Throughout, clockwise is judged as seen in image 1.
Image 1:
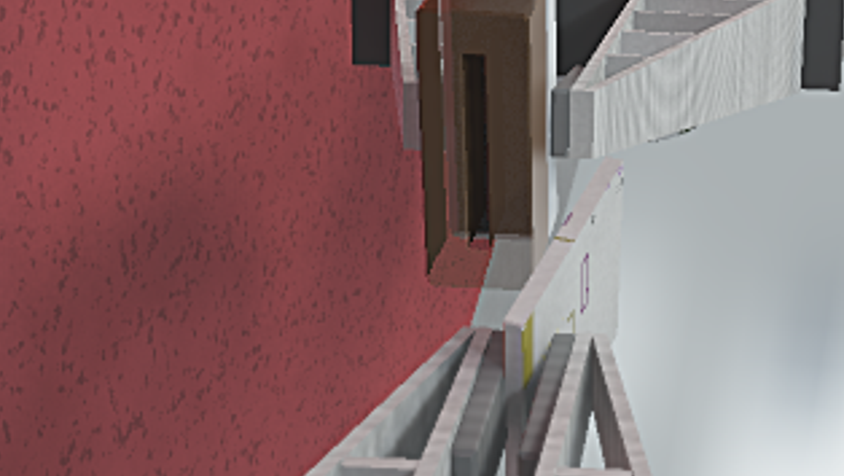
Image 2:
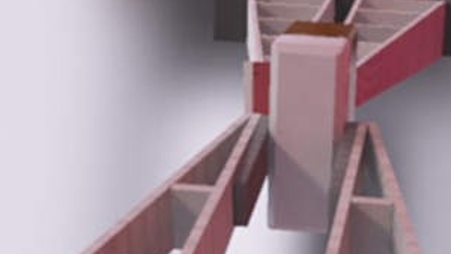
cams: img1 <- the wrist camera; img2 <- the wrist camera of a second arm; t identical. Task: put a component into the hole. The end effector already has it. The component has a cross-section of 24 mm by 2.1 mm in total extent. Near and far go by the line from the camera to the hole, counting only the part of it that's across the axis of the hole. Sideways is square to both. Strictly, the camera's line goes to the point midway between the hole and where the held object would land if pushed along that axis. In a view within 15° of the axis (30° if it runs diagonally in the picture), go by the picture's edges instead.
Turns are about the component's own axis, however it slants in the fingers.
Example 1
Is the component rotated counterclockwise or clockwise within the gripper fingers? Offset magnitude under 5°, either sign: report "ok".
ok

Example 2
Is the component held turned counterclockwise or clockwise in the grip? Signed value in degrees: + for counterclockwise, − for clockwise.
-2
